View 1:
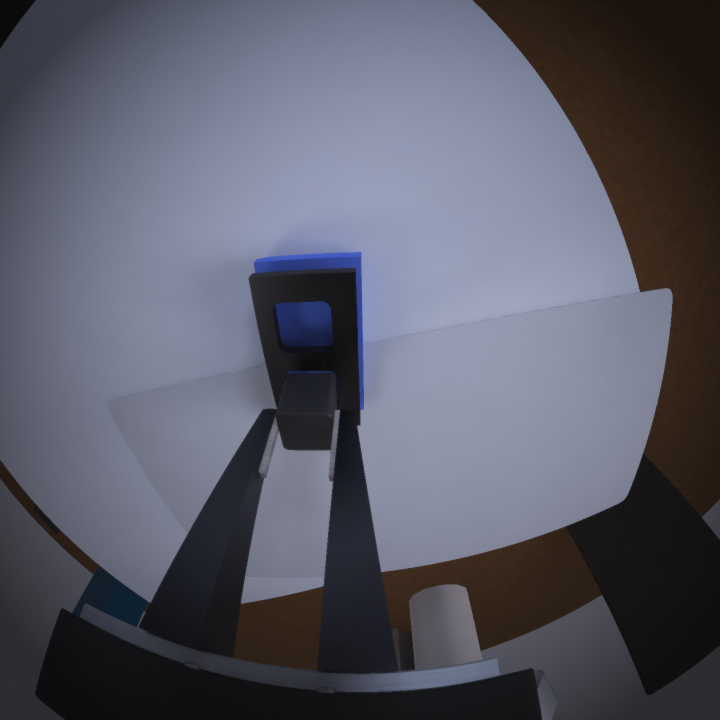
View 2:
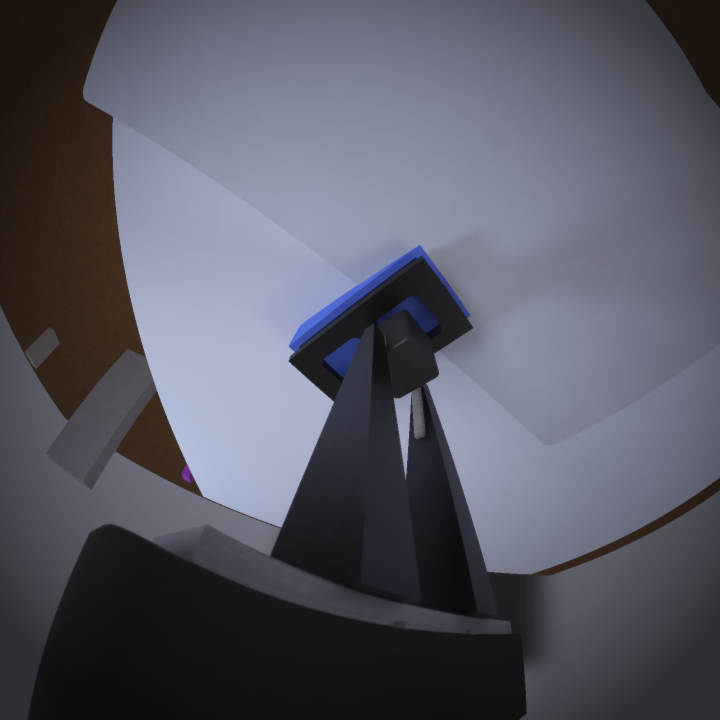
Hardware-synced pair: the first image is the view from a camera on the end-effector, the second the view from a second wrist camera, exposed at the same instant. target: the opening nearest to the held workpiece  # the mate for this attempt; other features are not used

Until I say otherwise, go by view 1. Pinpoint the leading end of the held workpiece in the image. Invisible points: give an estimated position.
(312, 391)
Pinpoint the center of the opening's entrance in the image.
(312, 391)
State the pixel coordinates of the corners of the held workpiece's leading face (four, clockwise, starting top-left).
(287, 373), (333, 373), (336, 408), (293, 408)
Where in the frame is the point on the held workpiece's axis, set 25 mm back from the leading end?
(307, 426)
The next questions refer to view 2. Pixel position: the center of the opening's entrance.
(409, 326)
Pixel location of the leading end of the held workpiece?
(399, 337)
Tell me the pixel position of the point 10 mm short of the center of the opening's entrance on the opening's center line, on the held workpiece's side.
(411, 335)
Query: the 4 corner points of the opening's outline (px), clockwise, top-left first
(372, 323), (415, 292), (444, 330), (403, 357)
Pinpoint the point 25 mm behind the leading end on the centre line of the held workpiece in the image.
(402, 365)
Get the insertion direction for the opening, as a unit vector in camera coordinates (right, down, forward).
[0.02, -0.55, 0.83]
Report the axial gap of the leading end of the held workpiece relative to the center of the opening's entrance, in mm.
7.5 mm
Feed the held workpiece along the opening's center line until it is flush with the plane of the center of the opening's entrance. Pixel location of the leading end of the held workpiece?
(398, 330)
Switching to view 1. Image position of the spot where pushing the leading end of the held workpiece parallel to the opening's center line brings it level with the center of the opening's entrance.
(314, 382)
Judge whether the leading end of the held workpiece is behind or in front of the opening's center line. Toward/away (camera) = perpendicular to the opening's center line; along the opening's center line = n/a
In front
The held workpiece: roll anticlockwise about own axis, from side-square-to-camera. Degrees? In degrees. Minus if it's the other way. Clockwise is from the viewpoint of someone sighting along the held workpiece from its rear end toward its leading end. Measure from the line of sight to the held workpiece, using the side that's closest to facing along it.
12
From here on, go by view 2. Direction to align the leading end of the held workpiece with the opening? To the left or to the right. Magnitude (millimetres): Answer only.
Right, 6.3 mm
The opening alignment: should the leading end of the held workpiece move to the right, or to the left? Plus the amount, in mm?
Right, 6.3 mm
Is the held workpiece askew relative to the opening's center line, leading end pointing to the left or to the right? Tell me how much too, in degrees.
Right, 1 deg
